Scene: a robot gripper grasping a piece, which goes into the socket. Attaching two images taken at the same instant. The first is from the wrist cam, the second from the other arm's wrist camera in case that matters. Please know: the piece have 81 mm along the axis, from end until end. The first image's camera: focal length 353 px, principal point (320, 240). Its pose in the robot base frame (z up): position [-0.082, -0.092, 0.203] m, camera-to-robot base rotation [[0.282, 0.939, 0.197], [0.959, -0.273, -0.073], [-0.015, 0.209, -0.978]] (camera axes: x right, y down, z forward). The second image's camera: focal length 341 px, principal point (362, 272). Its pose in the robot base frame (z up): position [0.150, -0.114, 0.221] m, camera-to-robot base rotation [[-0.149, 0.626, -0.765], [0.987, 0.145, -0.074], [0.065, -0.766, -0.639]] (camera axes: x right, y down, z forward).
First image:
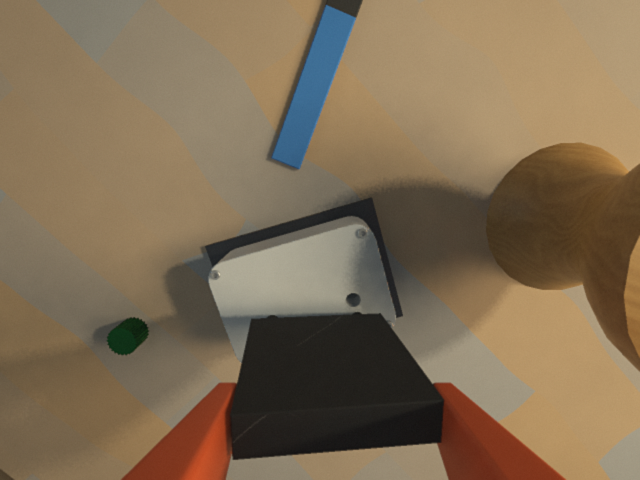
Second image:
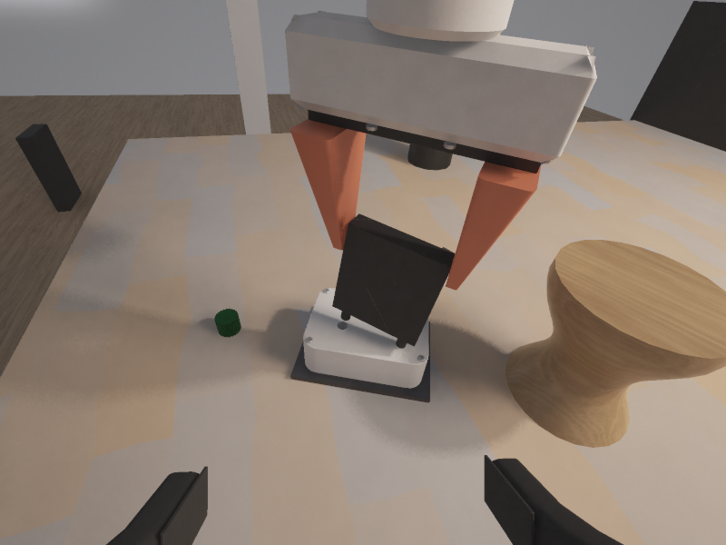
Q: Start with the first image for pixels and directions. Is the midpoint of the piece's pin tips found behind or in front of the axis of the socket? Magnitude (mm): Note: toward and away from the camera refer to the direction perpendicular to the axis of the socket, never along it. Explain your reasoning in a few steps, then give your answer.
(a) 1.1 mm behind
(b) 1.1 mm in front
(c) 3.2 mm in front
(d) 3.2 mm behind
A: The first image: tip at (314, 319), socket at (312, 311)
The second image: tip at (372, 330), socket at (372, 330)
Let g be the gap along the axis, d the offset away from the first image's camera, and s the offset to the right in the first image
s ≈ 1.5 mm
In the first image it looks 4.2 mm out along the axis: 0.4 g + 0.92 d - 0.01 s = 4.2
In the second image it looks -0.5 mm out along the axis: 0.65 g - 0.7 d - 0.29 s = -0.5
Solving: g = 3.3 mm, d = 3.2 mm
Answer: d

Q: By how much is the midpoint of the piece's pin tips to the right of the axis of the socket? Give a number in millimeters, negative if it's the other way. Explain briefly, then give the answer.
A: Tip at (314, 319), socket at (312, 311)
Gap along the axis ≈ 3.3 mm
Pushed straight in, it lands at (315, 316)
Its miss has a component of 3.0 px to the right
Scale that way ≈ 1.93 px/mm
Offset = 3.0 / 1.93 = 1.6 mm
Answer: 1.6

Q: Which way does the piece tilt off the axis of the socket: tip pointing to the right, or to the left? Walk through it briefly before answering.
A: Tip at (314, 319)
50 mm back along its center line: (327, 372)
If it were straight, that would be at (310, 377)
The difference has a component of 15.9 px to the right
At about 2.69 px/mm, that's 15.9 / 2.69 = 5.9 mm
Its tail end leans asin(5.9 / 50) = 7° that way, so its tip points to the left
Answer: left

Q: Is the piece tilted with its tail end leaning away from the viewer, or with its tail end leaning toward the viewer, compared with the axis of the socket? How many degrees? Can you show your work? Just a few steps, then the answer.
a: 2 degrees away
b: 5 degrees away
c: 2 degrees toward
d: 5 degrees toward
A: If it were straight, the piece would be seen about 25° from end-on
It's seen about 23° from end-on
Its tail end leans 25 - 23 = 2° toward the viewer, so its tip points away from the viewer
Answer: c

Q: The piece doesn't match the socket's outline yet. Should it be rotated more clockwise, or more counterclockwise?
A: It should be rotated more counterclockwise.

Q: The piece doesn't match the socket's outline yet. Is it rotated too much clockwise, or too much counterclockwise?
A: It's rotated too much clockwise.
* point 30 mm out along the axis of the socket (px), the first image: (310, 339)
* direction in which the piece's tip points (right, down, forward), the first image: [-0.11, -0.17, 0.98]
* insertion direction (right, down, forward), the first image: [0.02, -0.21, 0.98]
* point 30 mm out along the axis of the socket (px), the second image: (375, 300)
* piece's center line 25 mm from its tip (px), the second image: (380, 306)
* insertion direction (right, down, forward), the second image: [-0.06, 0.77, 0.64]
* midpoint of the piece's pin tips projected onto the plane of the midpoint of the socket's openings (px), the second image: (372, 334)

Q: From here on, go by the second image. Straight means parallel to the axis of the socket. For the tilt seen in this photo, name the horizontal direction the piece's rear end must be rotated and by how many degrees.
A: Left, 7°
